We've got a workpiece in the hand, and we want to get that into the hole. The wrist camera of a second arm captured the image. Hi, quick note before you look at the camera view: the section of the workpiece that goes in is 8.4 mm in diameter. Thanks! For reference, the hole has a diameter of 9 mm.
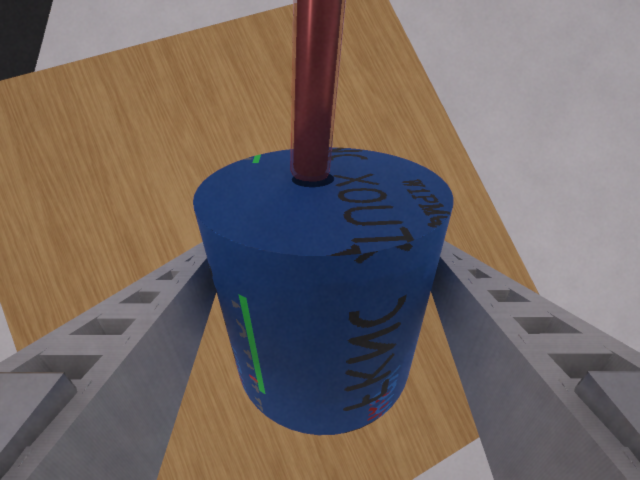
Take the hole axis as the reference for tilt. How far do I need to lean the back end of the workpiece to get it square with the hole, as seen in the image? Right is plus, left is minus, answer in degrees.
-4.7°
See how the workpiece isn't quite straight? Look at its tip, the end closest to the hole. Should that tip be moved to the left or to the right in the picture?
Right
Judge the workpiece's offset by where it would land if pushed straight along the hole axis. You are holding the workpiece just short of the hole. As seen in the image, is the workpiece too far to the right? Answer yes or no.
No
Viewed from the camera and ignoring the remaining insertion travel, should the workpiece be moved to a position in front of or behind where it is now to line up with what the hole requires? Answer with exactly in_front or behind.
in_front
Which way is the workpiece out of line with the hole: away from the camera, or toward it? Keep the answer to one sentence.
It is out of line away from the camera.
